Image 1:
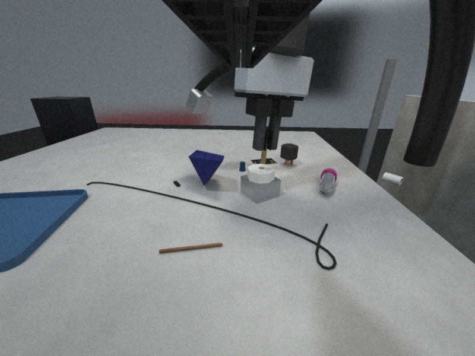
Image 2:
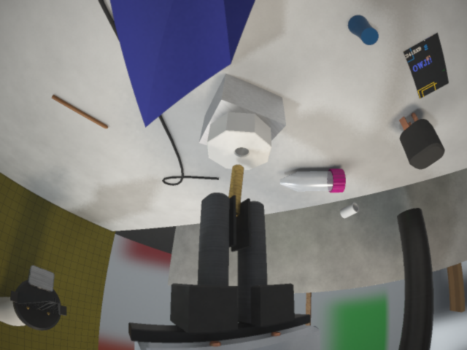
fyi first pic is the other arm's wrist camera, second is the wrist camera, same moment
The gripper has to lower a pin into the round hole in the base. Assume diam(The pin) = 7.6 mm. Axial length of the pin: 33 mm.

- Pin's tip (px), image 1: (263, 163)
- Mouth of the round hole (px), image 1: (261, 167)
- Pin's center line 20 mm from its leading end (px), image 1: (264, 151)
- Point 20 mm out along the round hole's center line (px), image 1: (262, 156)
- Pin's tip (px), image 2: (238, 166)
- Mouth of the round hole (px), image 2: (241, 152)
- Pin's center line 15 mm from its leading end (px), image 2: (235, 187)
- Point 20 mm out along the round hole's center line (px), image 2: (240, 178)
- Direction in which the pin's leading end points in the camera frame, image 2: [0.11, -0.88, 0.46]
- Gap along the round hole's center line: 8.9 mm
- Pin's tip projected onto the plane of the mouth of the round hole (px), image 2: (239, 155)
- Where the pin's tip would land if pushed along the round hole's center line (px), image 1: (262, 168)
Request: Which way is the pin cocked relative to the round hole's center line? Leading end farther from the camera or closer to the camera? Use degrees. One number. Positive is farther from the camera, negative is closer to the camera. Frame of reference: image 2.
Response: -3.6
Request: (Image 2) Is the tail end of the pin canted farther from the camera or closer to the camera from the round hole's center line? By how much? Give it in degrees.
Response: Farther, 3.6 degrees
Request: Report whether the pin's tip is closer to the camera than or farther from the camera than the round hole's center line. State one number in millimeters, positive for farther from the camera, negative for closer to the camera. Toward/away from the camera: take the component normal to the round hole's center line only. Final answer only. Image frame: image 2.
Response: 3.3
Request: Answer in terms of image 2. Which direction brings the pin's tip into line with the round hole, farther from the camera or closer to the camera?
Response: Closer
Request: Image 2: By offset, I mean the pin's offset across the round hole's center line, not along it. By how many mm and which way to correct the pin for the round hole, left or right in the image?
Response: 1.8 mm right
